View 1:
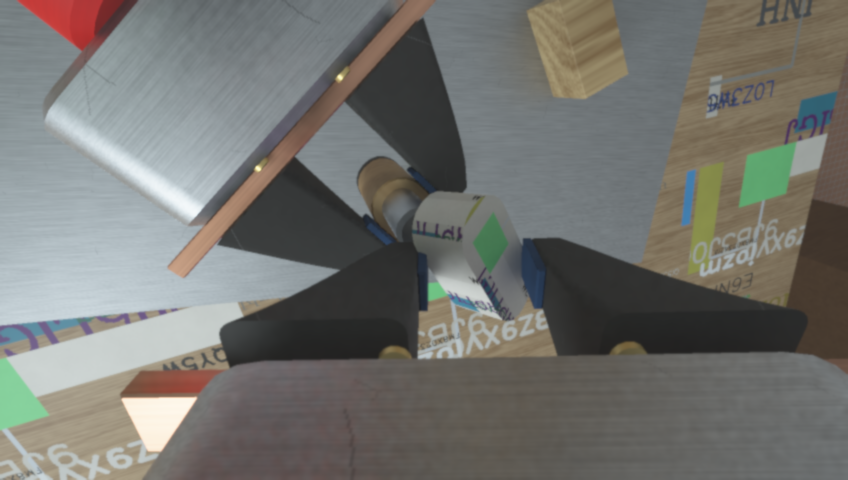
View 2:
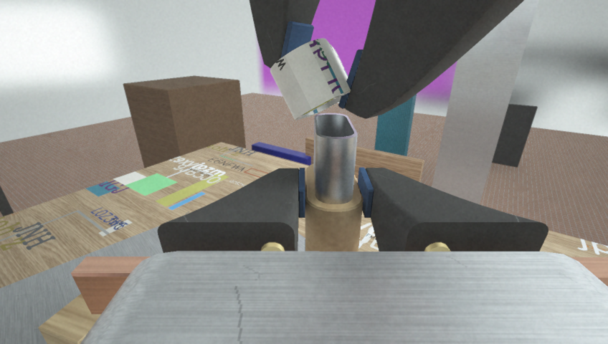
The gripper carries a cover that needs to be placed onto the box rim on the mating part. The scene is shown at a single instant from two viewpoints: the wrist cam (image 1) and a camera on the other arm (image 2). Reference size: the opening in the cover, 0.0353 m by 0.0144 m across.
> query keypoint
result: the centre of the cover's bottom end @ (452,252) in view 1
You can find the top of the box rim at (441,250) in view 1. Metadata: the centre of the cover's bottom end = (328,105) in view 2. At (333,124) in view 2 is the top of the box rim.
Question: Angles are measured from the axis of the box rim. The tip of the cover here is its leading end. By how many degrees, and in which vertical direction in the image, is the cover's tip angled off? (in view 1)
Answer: 8° down
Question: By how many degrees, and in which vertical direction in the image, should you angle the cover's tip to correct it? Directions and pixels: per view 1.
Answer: 8° up
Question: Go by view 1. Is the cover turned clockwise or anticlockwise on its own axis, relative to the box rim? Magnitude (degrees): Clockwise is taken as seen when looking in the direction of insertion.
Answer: 11° clockwise
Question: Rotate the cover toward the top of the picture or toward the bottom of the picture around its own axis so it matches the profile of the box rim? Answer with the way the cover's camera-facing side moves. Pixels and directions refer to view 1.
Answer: Down
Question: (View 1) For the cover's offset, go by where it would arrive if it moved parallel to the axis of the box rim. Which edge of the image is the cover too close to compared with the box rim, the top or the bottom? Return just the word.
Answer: top
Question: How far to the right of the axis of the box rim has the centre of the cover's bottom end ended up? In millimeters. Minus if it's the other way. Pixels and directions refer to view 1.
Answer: +1.0
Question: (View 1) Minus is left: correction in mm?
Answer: -1.0 mm
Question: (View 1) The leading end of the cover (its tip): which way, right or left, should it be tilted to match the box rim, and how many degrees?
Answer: Right, 30°
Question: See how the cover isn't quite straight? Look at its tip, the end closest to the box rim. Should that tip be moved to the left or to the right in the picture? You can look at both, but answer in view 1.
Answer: Right
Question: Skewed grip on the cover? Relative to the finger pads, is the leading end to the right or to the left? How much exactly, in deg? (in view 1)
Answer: 47° left
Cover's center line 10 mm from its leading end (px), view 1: (480,257)
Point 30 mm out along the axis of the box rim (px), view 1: (480,298)
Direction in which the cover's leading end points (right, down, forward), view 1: [-0.71, -0.13, 0.69]
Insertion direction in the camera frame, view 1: [-0.26, -0.35, 0.90]
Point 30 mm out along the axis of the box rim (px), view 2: (337,31)
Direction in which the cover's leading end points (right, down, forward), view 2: [0.46, 0.88, 0.11]
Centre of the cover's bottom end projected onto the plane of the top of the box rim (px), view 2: (327,124)
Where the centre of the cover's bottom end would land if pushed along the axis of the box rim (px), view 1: (445,243)
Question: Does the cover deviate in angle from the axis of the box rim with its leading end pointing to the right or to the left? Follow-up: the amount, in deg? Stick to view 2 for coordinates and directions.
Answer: 28° right
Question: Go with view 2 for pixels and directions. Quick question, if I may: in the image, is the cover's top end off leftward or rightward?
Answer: It is off 28° leftward.
